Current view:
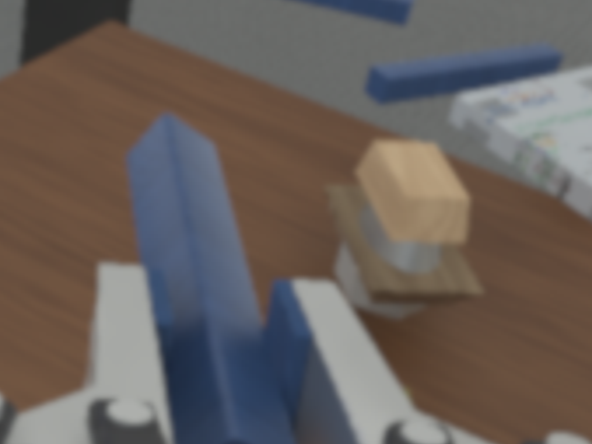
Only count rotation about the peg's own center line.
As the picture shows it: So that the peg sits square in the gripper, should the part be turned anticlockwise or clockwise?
Anticlockwise
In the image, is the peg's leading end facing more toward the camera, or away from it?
Away
